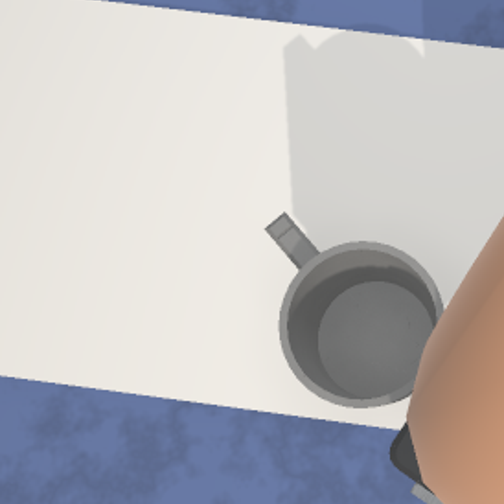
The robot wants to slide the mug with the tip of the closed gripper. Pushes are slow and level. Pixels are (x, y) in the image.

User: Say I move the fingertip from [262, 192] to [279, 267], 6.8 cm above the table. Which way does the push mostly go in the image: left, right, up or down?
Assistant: down

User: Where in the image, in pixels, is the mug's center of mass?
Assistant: [362, 323]

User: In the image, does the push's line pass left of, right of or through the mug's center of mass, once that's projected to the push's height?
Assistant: Left of it

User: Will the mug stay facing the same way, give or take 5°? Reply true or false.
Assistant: false
